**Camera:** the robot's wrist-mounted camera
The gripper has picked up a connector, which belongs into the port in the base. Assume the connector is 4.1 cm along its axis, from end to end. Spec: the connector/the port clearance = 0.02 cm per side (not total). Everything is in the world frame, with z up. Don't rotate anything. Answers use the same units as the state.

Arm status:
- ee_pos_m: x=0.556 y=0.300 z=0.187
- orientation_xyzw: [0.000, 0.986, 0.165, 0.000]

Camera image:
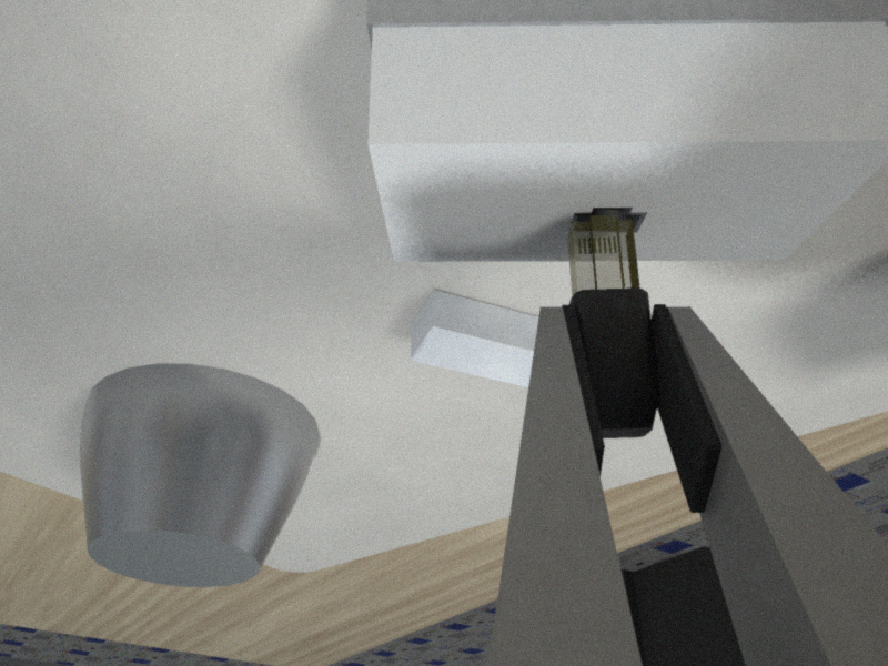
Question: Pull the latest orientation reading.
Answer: [0.000, 0.986, 0.165, 0.000]
